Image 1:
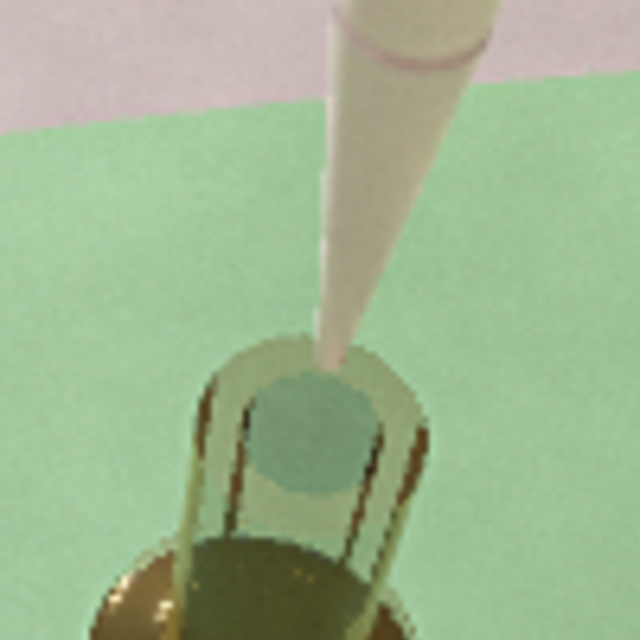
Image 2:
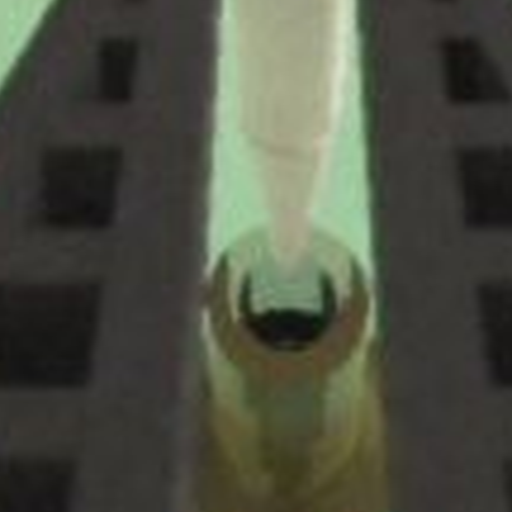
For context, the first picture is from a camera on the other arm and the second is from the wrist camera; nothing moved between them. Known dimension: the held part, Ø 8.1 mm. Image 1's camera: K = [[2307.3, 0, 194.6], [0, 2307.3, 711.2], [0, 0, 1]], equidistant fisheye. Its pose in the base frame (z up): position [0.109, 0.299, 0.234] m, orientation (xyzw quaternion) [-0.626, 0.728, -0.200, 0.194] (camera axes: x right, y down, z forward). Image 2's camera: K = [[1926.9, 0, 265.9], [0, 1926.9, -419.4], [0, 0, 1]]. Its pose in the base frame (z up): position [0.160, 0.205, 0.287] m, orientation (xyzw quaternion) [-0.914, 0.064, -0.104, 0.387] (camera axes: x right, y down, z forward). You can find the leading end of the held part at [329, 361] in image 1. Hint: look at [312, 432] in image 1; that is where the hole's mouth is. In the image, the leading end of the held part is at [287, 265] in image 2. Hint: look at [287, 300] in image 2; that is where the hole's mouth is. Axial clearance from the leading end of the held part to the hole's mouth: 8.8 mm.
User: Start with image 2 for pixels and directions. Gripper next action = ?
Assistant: It's lined up and straight, so slide it straight in.
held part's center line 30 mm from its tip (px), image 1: [404, 48]
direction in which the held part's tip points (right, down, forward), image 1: [-0.08, 0.40, 0.91]
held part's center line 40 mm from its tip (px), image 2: [287, 62]
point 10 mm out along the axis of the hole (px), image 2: [287, 260]
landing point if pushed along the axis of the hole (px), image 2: [287, 300]
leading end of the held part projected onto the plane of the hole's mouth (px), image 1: [312, 433]
